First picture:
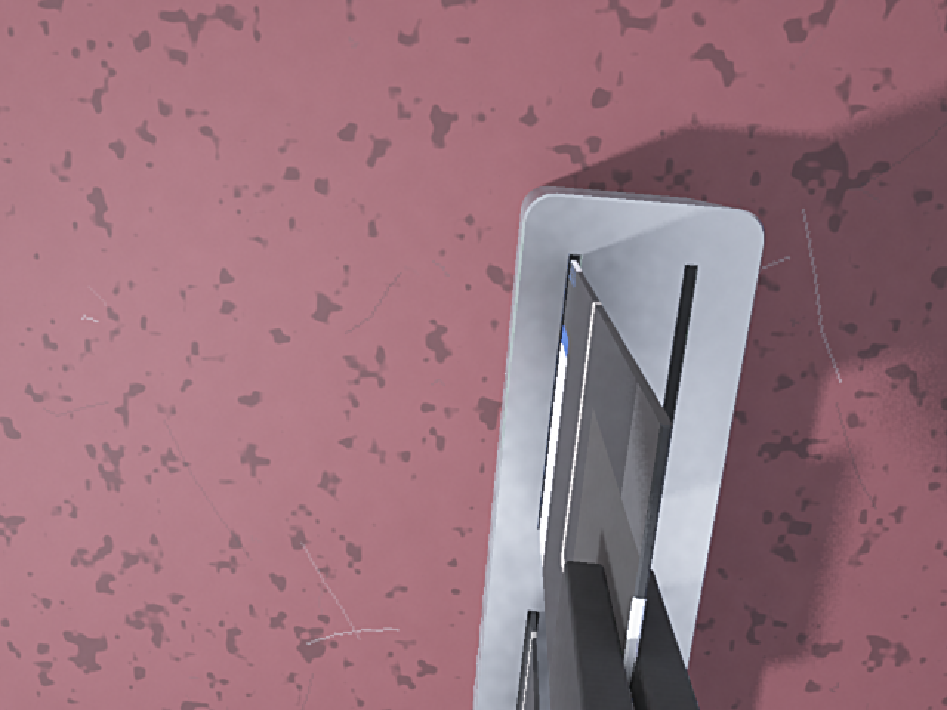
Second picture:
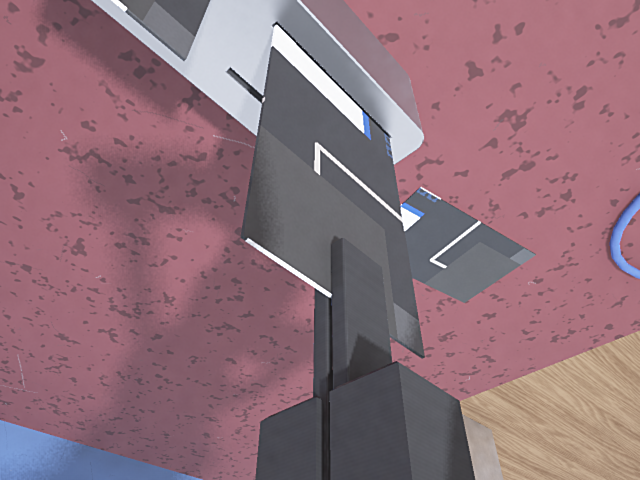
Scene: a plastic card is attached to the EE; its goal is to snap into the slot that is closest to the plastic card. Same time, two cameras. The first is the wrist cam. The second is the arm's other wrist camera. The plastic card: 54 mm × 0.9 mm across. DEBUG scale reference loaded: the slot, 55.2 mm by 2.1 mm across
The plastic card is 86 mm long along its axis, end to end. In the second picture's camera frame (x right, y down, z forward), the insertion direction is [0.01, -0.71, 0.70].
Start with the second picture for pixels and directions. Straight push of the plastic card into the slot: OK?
Yes. It's lined up and straight, so slide it straight in.
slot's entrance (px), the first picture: [558, 398]
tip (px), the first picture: [556, 401]
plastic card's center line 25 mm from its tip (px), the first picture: [565, 452]
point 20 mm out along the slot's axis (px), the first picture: [565, 436]
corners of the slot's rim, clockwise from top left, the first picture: [569, 256], [580, 257], [548, 527], [538, 526]
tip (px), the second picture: [336, 87]
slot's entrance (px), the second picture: [336, 86]
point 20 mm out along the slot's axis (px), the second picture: [337, 121]
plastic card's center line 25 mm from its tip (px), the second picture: [338, 131]
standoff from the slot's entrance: 1.2 mm
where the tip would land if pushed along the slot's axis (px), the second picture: [336, 85]
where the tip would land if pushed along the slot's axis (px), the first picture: [556, 399]
